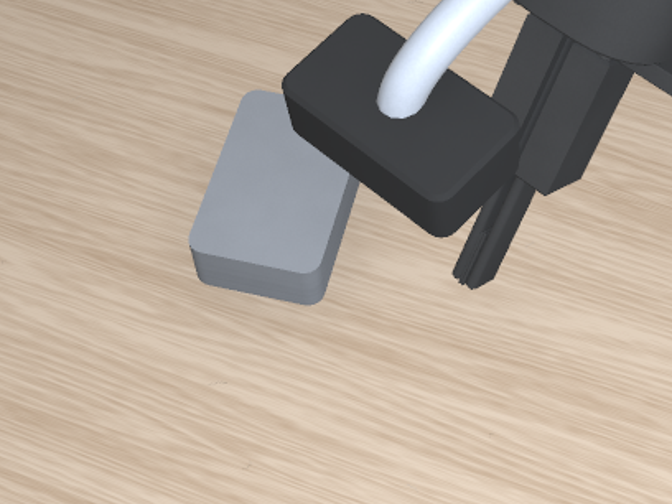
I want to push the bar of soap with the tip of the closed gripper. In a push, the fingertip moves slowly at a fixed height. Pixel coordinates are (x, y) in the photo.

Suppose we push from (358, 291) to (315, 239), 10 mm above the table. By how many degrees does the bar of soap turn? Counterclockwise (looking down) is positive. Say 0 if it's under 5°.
-13
